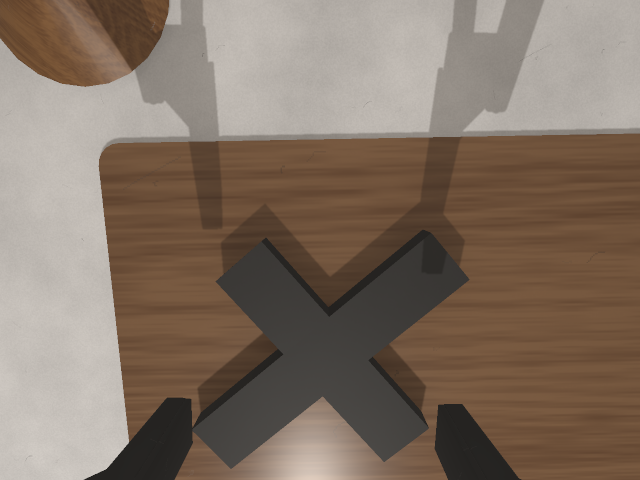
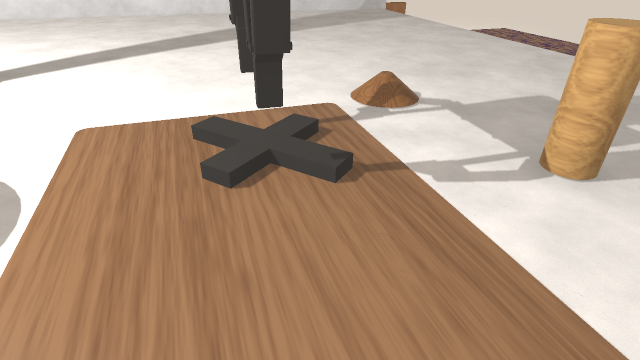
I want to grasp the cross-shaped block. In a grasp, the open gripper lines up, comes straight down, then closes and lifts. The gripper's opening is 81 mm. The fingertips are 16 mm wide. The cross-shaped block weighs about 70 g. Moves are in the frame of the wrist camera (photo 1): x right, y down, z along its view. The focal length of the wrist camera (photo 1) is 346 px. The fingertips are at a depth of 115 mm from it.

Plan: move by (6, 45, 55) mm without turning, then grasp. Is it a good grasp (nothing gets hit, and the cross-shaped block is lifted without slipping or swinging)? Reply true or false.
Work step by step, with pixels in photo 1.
Open fingertips: (246, 454) and (410, 457)
Their height above the table: 6 mm
Way in: a finger hits the cross-shaped block at (242, 449).
Answer: false

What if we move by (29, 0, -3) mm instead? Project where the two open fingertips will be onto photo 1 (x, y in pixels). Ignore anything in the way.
(278, 426) and (528, 431)
